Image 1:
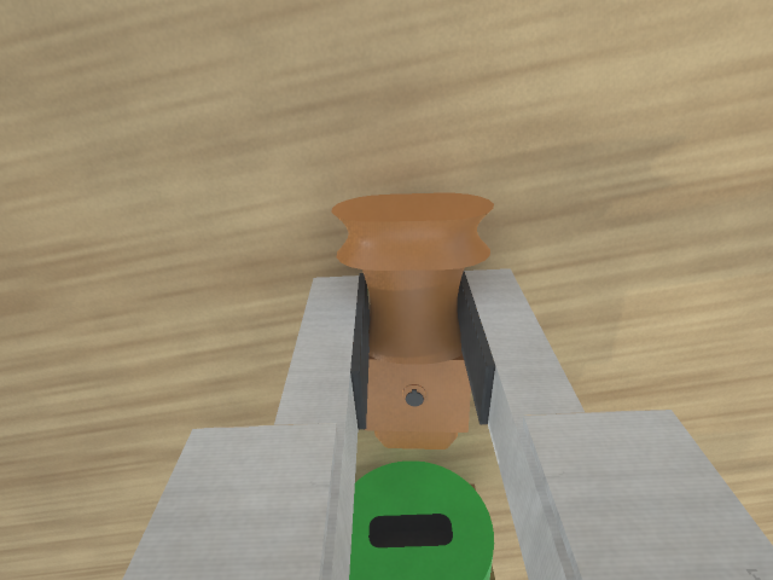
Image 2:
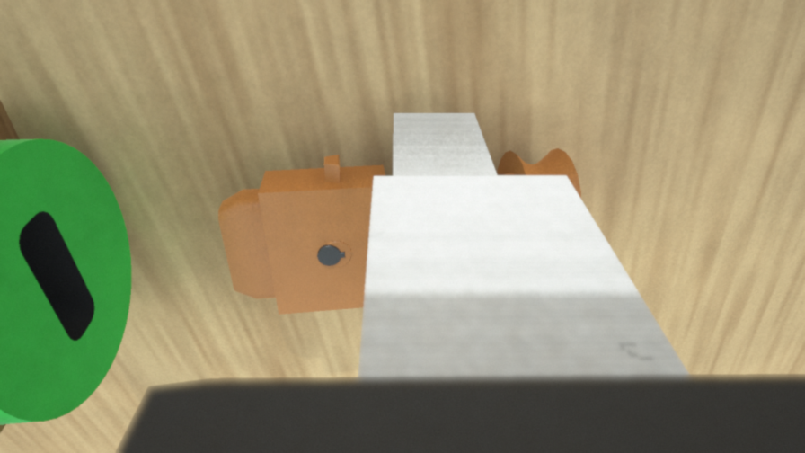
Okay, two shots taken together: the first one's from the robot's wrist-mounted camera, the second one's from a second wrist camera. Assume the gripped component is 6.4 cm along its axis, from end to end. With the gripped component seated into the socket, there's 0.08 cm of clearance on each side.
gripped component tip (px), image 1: (416, 439)

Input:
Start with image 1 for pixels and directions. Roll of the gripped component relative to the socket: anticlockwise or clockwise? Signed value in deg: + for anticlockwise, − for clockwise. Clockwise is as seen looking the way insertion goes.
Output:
-5

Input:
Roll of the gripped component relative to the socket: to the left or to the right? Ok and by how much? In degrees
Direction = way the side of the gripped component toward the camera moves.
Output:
5° left
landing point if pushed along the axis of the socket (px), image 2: (93, 254)
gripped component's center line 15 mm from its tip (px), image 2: (309, 242)
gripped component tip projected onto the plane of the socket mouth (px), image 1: (417, 498)
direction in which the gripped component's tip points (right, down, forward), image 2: [-0.99, 0.06, -0.10]
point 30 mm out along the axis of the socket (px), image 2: (244, 268)

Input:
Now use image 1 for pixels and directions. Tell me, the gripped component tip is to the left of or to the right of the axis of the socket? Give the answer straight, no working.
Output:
right

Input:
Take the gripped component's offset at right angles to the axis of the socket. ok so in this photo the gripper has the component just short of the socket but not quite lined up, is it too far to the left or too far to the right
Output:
too far to the right

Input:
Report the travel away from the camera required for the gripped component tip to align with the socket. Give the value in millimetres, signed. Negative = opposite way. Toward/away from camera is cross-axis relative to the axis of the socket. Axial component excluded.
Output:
-10

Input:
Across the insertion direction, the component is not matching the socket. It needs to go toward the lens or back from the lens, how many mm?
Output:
Toward the lens, 10 mm.
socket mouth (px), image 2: (61, 278)
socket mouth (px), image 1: (410, 530)
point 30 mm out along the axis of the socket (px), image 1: (407, 457)
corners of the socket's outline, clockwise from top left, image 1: (369, 516), (449, 513), (454, 545), (368, 548)

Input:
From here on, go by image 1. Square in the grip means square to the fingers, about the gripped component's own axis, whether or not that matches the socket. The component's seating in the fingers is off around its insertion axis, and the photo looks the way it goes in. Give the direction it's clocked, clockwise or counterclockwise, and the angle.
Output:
clockwise, 5°

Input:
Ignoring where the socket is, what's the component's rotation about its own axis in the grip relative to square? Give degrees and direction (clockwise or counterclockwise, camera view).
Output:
5° clockwise

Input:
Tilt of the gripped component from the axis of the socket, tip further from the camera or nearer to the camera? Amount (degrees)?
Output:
1° nearer
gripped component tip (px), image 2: (229, 247)

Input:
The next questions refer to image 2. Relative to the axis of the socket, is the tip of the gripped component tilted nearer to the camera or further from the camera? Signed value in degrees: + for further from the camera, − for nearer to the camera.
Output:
-1

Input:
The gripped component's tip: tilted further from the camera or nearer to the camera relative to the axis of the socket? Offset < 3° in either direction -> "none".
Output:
none
